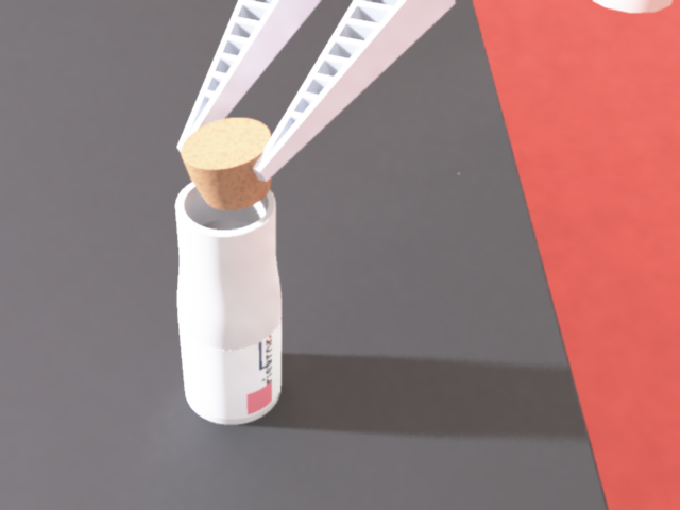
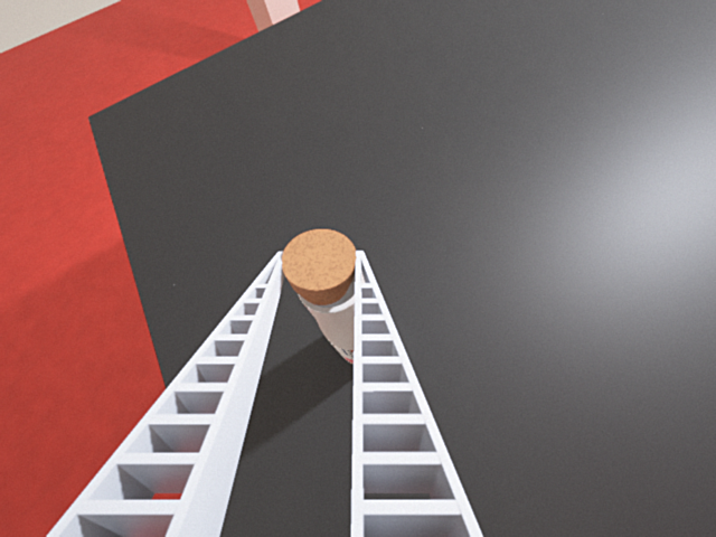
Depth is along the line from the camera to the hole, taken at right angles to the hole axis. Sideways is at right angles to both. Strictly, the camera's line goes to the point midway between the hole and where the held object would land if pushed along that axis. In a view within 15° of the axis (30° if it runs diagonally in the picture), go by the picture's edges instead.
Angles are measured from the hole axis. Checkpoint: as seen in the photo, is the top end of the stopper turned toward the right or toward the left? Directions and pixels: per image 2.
right
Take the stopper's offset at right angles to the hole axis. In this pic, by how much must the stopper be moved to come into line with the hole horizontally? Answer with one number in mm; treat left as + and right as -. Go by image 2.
-4.3 mm
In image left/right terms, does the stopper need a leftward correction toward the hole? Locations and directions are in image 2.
No
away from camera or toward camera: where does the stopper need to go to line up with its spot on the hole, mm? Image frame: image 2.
away from camera, 2.9 mm
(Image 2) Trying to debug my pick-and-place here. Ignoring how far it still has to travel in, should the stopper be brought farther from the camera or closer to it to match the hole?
Farther
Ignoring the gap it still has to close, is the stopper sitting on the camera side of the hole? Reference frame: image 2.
Yes
